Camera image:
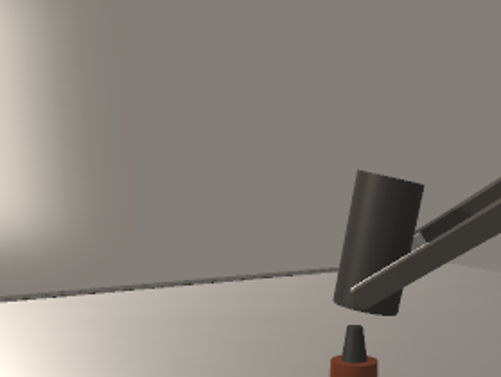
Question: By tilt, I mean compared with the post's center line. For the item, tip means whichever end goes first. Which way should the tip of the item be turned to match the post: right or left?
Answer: Right
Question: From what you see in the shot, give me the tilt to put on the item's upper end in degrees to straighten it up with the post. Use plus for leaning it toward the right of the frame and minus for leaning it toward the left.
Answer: -9.6°
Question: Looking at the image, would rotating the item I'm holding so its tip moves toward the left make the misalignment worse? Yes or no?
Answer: Yes
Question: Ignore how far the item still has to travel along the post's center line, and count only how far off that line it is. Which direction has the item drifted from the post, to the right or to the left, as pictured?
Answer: It has drifted to the right.
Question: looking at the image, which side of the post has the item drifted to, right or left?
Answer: right
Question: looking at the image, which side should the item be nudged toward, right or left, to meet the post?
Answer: left
